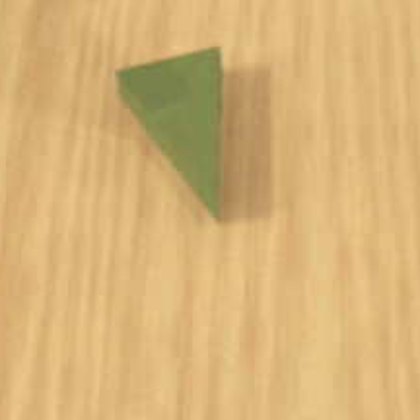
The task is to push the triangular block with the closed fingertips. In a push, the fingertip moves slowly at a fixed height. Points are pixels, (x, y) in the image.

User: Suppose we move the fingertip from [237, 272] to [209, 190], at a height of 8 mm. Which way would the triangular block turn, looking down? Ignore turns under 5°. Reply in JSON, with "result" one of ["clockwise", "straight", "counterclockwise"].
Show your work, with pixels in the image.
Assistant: In the image, it goes mostly up.
The center of mass is at [184, 115].
The push's line passes through the center of mass.
Pushing up, through the center of mass, slides it with almost no turn.
Answer: {"result": "straight"}
